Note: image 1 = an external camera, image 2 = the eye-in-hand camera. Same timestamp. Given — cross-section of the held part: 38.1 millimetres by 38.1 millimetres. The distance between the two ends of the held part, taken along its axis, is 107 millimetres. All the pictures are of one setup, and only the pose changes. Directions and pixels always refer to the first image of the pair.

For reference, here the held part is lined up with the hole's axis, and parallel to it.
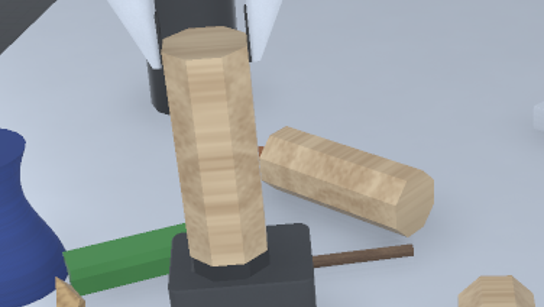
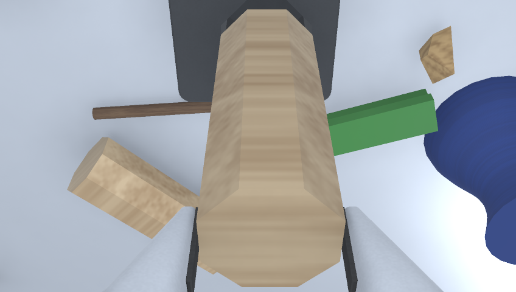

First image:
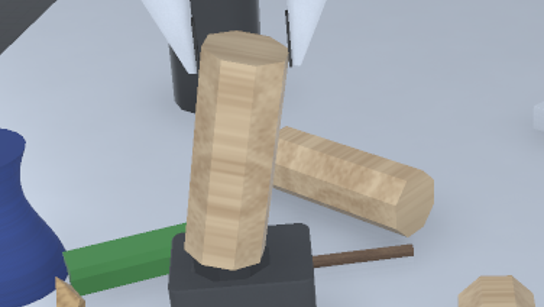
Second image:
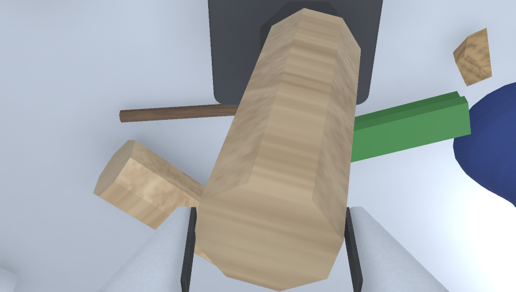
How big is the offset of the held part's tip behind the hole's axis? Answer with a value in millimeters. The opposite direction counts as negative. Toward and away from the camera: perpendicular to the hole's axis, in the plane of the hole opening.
1.2
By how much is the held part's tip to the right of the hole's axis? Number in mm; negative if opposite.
-2.1
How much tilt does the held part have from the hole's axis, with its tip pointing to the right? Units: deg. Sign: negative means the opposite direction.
-11
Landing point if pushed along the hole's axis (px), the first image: [226, 258]
